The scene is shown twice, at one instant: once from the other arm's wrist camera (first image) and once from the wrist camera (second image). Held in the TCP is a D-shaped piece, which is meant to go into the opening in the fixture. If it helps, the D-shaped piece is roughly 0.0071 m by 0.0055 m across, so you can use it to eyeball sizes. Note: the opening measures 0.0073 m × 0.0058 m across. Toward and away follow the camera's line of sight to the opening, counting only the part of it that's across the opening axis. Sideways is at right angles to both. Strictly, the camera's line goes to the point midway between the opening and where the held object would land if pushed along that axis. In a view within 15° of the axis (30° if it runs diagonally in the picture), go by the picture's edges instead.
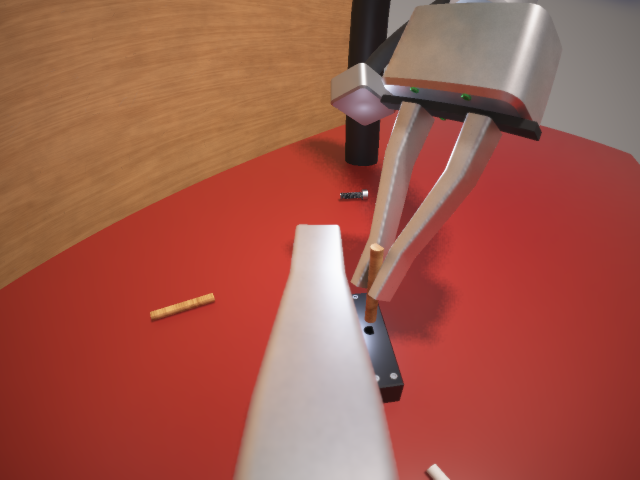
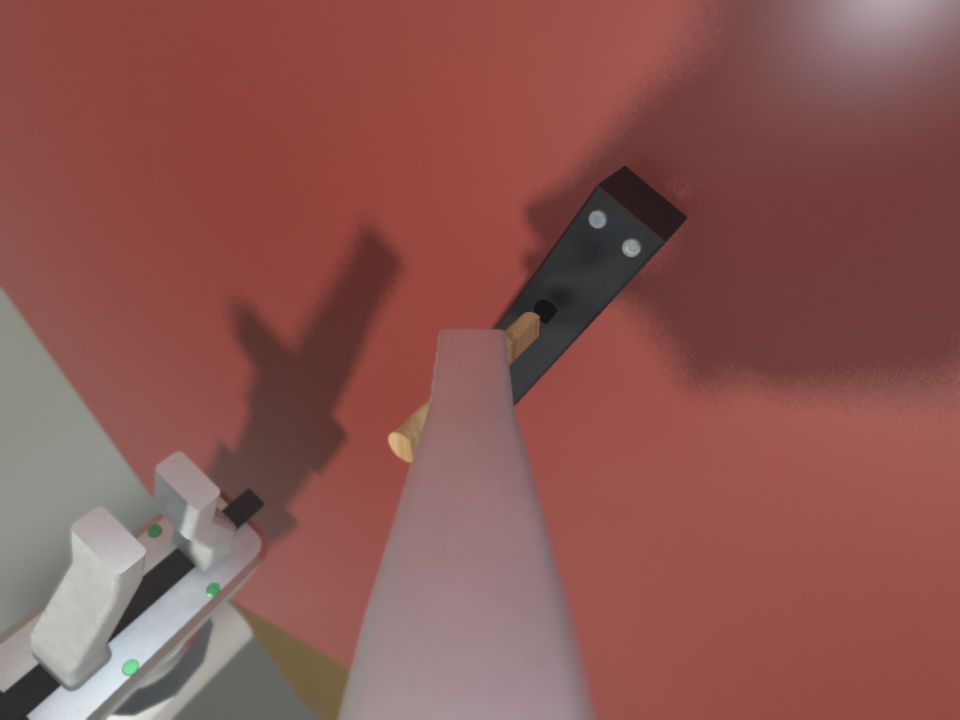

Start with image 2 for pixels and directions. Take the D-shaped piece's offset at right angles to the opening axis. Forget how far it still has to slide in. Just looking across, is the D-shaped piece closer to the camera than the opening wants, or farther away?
closer

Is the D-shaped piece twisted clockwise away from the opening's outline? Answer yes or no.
No

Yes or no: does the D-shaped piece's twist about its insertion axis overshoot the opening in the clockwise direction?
No

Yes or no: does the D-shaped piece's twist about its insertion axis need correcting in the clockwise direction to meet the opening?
Yes
